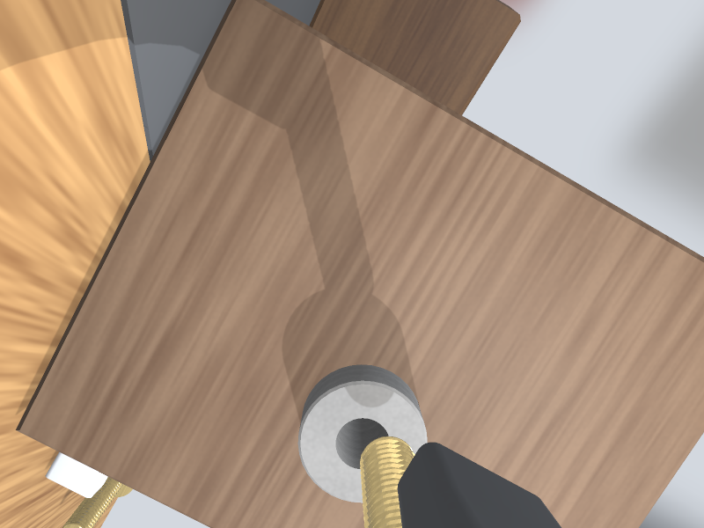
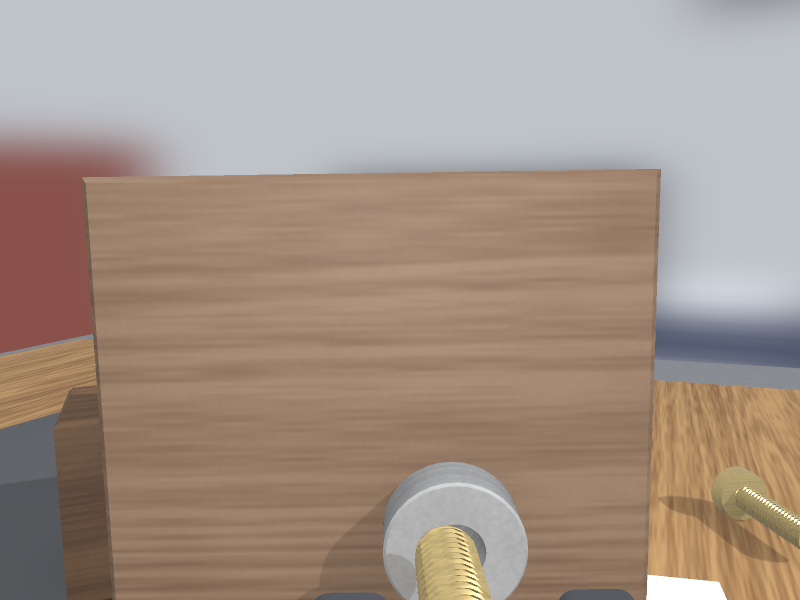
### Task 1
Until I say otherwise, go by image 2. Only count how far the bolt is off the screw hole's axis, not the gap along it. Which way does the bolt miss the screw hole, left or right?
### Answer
left
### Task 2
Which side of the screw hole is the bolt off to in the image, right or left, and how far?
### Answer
Left, 1.4 mm
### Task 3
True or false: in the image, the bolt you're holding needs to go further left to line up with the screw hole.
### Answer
False
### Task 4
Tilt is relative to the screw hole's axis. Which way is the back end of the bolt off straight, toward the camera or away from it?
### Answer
Toward the camera, by 1.5°.
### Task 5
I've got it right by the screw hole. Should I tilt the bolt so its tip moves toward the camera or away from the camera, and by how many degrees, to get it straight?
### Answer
Tip toward the camera, 1.5°
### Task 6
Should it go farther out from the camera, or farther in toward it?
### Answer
Farther out from the camera, 3.1 mm.
